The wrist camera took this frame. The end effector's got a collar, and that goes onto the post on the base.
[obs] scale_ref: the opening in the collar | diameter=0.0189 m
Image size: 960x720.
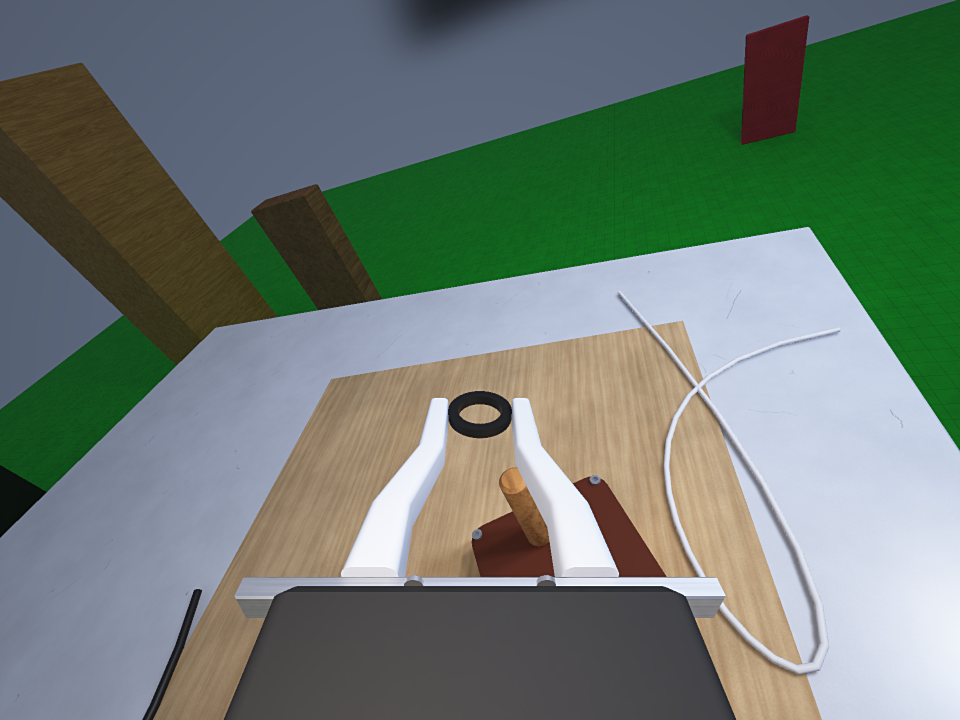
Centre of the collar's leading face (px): (479, 417)
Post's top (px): (512, 478)
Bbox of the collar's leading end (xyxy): [448, 398, 511, 438]
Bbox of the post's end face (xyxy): [501, 468, 523, 488]
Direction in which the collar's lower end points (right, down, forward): [0.00, 0.85, 0.52]
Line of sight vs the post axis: 37°
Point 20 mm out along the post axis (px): (501, 455)
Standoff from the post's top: 55 mm
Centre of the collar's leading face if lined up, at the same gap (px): (478, 409)
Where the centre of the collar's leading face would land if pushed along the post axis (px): (513, 486)
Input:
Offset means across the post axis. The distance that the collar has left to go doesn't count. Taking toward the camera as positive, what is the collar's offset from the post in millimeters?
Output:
5 mm
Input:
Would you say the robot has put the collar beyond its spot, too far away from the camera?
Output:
No
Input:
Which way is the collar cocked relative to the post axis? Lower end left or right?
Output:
Left
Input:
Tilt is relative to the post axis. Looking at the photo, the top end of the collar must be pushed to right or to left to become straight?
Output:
left
